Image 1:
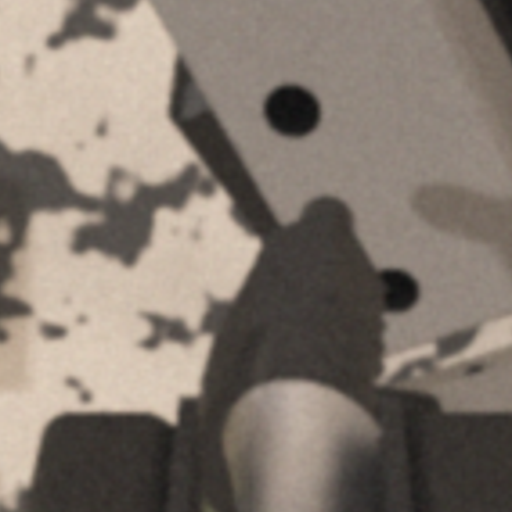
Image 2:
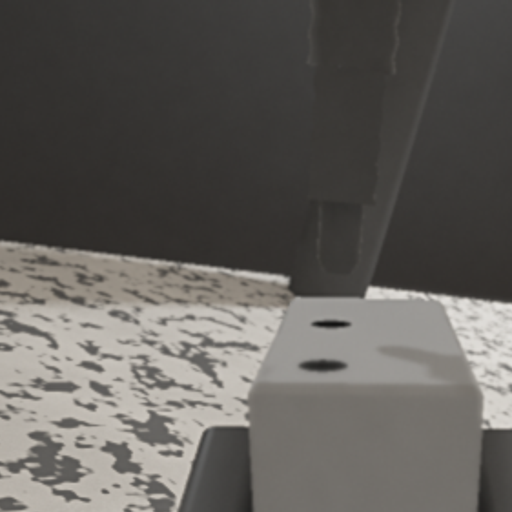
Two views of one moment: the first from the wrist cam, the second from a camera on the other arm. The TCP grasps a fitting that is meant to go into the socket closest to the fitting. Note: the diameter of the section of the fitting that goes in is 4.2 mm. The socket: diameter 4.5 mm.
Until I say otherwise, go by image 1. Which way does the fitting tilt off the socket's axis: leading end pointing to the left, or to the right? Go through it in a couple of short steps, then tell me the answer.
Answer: Leading end at (327, 212)
30 mm back along its center line: (308, 469)
If it were straight, that would be at (265, 466)
The difference has a component of 42.7 px to the right
At about 16.48 px/mm, that's 42.7 / 16.48 = 2.6 mm
Its tail end leans asin(2.6 / 30) = 5° that way, so its leading end points to the left
So: Left
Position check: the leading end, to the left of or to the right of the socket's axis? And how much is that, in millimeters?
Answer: 4.6 mm right
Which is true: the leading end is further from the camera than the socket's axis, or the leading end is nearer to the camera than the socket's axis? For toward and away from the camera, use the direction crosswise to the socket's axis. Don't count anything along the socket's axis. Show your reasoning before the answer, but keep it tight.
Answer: Image 1: leading end at (327, 212), socket at (292, 111)
Image 2: leading end at (337, 270), socket at (331, 324)
Let g be the gap along the axis, d the offset away from image 1's camera, and s the offset to the right in image 1
s ≈ 4.6 mm
In image 1 it looks 6.2 mm out along the axis: 0.47 g + 0.88 d - 0.03 s = 6.2
In image 2 it looks 5.2 mm out along the axis: 0.98 g - 0.15 d - 0.14 s = 5.2
Solving: g = 6.5 mm, d = 3.7 mm
So: Further
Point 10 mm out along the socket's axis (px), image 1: (272, 176)
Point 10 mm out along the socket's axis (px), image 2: (330, 228)
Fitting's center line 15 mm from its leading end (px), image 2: (349, 104)
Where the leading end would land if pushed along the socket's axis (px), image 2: (338, 336)
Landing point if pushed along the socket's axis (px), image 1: (338, 169)
